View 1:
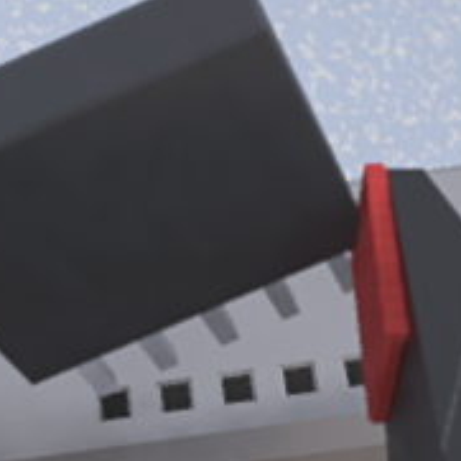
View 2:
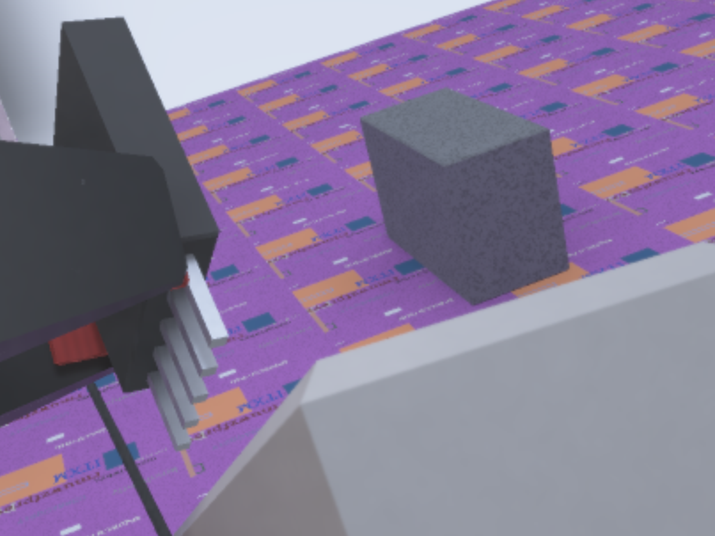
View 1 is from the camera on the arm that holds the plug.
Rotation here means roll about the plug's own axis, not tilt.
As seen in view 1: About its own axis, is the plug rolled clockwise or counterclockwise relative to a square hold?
Counterclockwise
